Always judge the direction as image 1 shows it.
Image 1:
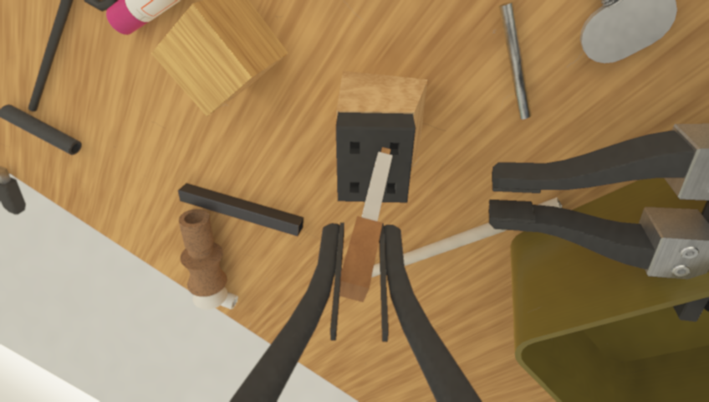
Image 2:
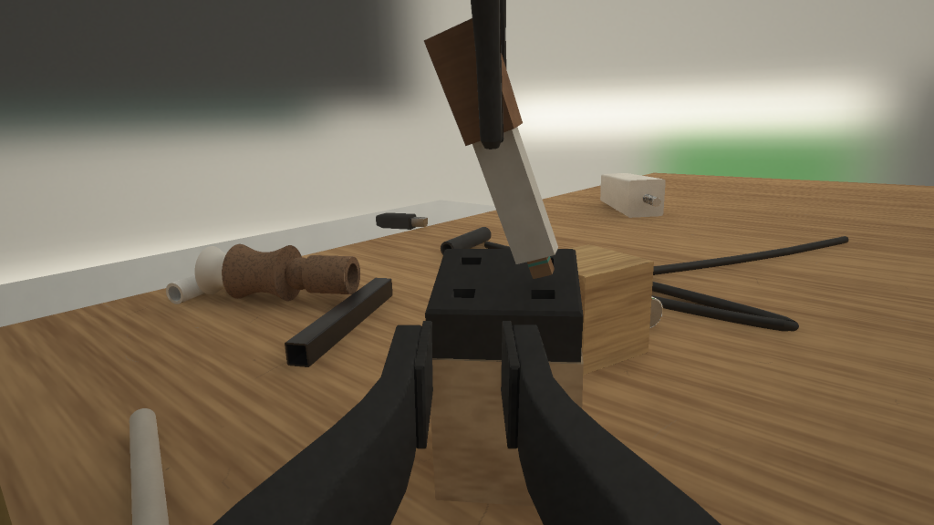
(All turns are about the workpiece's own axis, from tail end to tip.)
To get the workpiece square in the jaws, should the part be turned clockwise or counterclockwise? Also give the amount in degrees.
7.7 degrees counterclockwise
